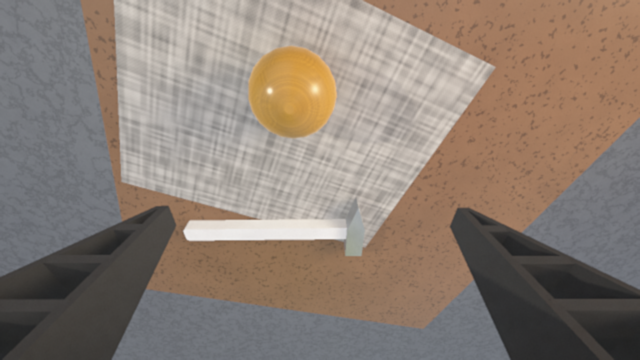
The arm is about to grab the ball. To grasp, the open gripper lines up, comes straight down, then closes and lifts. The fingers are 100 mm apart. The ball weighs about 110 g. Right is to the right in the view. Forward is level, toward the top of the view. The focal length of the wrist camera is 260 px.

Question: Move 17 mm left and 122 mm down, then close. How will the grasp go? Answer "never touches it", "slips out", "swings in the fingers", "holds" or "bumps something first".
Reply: slips out

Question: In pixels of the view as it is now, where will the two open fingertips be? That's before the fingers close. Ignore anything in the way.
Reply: (225, 104) and (359, 106)

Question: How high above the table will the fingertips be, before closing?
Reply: 61 mm
